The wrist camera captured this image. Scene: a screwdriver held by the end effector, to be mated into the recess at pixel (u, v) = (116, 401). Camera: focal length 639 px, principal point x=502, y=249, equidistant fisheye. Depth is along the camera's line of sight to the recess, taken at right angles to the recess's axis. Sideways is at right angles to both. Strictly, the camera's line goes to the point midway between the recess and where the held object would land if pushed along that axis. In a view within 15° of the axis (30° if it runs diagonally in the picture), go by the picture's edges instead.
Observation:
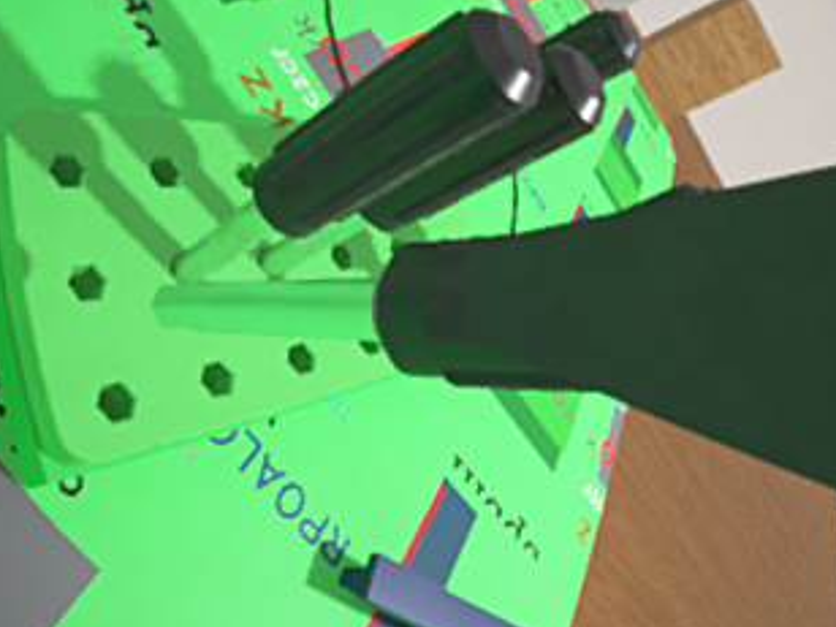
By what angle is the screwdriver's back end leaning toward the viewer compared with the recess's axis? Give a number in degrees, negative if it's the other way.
-1
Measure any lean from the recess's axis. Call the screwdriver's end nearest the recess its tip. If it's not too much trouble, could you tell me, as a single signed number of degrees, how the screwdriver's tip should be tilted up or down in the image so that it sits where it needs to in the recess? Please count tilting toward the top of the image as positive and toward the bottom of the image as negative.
-20°
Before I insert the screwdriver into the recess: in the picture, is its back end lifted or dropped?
Dropped
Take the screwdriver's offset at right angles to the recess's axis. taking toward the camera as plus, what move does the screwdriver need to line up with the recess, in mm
+6.2 mm
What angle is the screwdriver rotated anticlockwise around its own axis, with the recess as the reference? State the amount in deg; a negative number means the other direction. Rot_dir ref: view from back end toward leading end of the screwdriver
-5
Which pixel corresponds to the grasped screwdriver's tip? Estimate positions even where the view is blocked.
x=167, y=306
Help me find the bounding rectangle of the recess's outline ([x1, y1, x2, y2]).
[97, 381, 134, 421]
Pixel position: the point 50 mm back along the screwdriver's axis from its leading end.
x=391, y=309
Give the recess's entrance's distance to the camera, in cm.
14.6 cm
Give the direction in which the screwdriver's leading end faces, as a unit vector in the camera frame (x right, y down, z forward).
[-0.92, 0.04, 0.40]
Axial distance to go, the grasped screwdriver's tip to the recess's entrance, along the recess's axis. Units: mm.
30.1 mm
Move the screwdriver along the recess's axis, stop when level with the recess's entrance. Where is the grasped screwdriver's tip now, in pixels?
x=112, y=346
